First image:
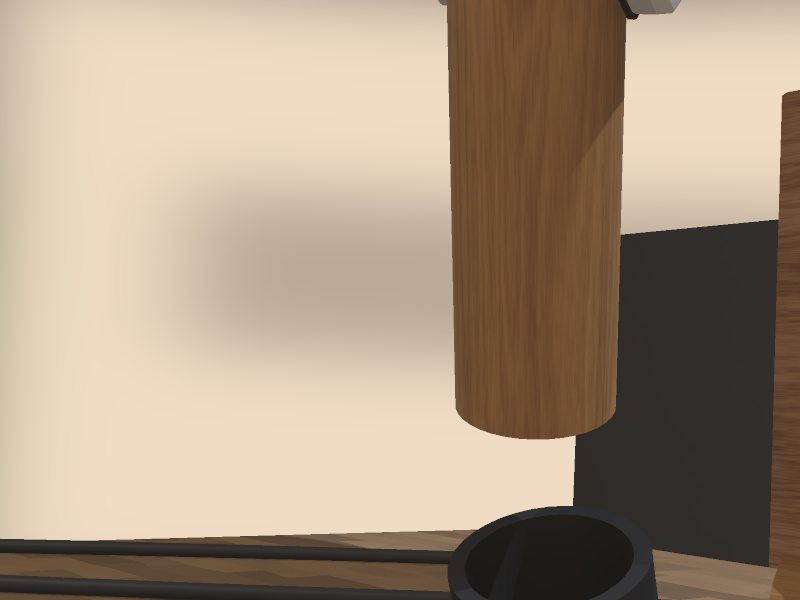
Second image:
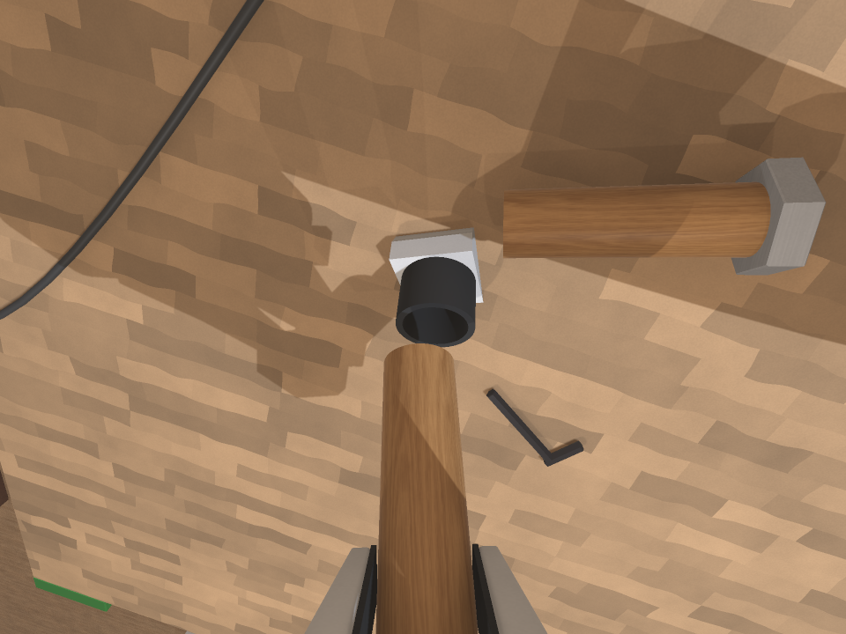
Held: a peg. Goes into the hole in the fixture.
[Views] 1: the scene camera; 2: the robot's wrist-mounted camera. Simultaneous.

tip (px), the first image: [535, 403]
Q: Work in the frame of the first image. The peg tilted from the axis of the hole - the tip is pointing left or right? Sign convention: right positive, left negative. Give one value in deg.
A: -8
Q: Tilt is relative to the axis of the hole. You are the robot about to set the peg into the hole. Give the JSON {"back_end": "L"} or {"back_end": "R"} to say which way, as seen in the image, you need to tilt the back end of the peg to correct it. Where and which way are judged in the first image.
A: {"back_end": "L"}
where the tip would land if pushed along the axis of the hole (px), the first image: [553, 525]
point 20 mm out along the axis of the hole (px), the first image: [532, 455]
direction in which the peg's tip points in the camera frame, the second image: [-0.03, -0.77, 0.64]
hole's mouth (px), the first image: [548, 559]
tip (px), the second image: [418, 364]
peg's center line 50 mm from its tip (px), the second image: [422, 495]
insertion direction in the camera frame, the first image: [0.17, 0.92, 0.35]
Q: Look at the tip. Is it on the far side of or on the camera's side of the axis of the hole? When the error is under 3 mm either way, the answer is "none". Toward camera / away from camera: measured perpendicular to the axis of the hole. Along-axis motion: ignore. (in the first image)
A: far side
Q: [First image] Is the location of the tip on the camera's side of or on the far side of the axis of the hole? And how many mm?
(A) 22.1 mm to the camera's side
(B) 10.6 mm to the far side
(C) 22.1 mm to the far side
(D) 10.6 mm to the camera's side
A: B
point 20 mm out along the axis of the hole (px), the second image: [432, 367]
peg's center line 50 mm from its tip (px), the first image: [535, 114]
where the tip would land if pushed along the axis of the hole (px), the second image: [423, 313]
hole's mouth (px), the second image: [435, 326]
